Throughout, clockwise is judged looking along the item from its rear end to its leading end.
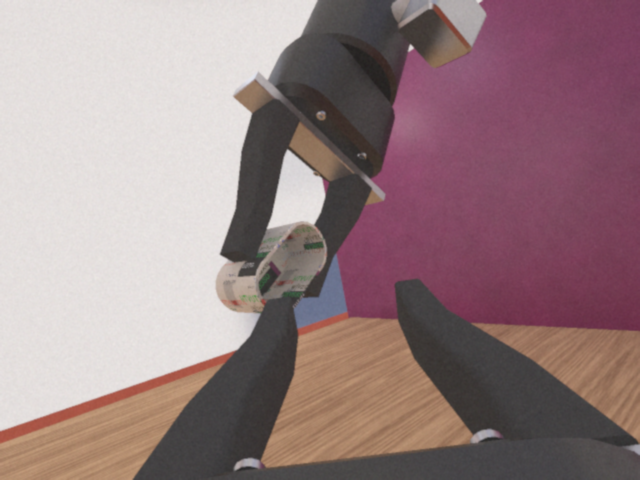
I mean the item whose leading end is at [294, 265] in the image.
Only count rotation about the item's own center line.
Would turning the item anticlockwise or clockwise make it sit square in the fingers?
clockwise
